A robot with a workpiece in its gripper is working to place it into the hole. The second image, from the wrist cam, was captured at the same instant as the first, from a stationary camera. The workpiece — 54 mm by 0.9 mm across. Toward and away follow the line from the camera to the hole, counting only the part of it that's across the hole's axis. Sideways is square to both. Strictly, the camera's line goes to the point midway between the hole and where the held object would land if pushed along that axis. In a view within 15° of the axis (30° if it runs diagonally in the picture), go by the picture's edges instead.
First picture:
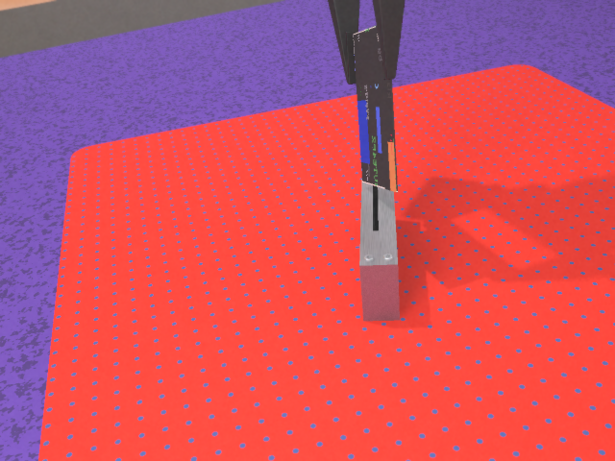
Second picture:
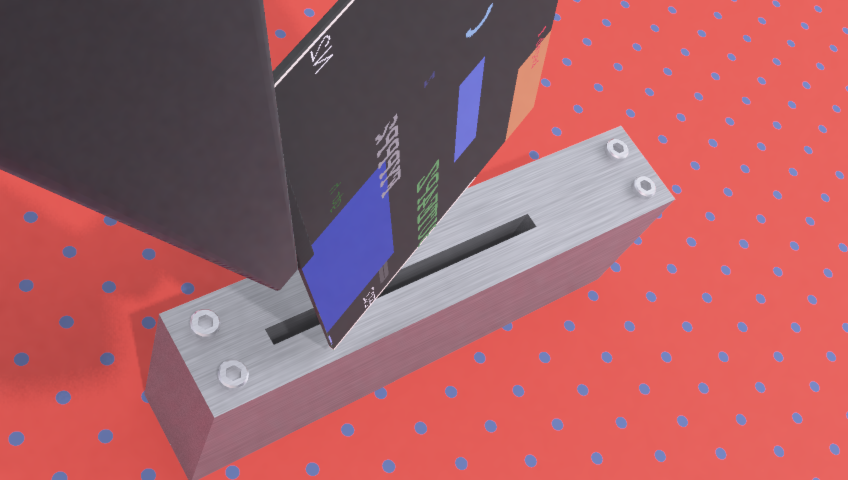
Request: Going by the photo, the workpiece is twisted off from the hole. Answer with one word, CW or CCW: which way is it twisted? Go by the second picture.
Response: CCW

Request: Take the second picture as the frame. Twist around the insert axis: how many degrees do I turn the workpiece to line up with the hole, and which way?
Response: 21°, clockwise

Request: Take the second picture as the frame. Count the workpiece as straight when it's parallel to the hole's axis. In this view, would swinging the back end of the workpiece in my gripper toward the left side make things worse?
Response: Yes

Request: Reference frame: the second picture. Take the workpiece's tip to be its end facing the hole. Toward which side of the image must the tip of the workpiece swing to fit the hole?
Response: Left

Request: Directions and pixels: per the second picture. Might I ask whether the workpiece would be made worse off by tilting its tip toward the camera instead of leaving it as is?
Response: No

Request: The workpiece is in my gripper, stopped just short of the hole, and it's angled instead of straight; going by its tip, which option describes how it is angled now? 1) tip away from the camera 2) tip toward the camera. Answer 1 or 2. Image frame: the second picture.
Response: 1

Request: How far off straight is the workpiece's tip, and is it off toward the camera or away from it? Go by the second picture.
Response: 18°, away from the camera

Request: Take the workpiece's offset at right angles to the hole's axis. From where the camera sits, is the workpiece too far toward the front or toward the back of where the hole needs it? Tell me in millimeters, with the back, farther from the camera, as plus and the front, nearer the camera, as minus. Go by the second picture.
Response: +3.2 mm

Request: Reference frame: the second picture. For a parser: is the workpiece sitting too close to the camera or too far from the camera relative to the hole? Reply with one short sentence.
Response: It is too far from the camera.

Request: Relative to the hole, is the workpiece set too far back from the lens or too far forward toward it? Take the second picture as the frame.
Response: Too far back from the lens, 3.2 mm.
